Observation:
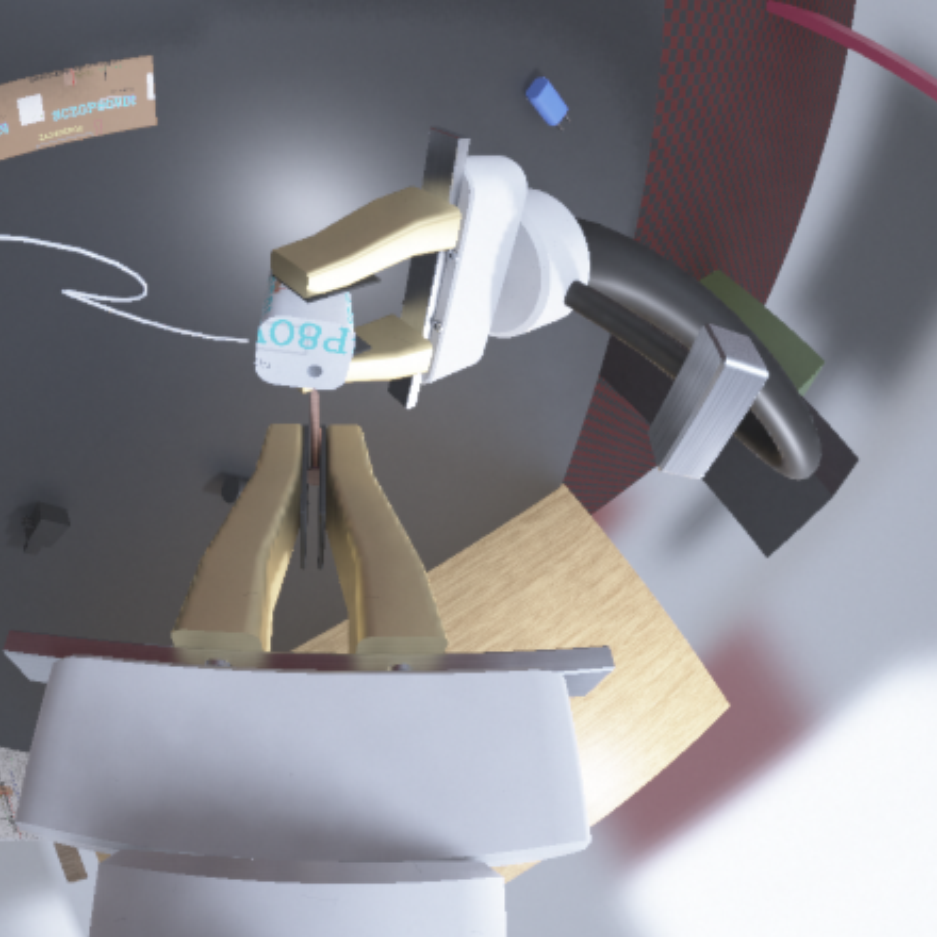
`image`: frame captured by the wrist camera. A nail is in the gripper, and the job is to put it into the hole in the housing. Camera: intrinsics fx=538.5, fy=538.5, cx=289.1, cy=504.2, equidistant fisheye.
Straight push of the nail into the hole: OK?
Yes. It's lined up and straight, so guide it straight in.
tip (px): (314, 388)
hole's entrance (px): (314, 371)
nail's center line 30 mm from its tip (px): (315, 454)
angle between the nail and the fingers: 2°
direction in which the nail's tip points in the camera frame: [0.03, -0.76, 0.65]
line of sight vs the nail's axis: 37°
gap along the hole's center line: 8.6 mm
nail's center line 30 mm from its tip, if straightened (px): (313, 453)
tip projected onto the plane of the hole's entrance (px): (314, 372)
